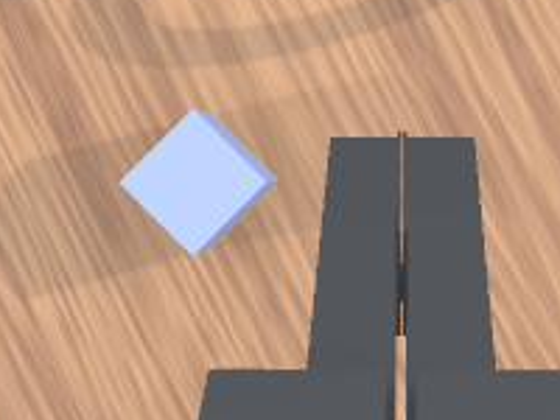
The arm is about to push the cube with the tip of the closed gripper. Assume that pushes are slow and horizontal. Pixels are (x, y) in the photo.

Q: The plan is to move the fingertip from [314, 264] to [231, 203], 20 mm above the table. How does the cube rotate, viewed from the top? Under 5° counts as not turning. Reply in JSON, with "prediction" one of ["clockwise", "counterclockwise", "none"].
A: {"prediction": "none"}
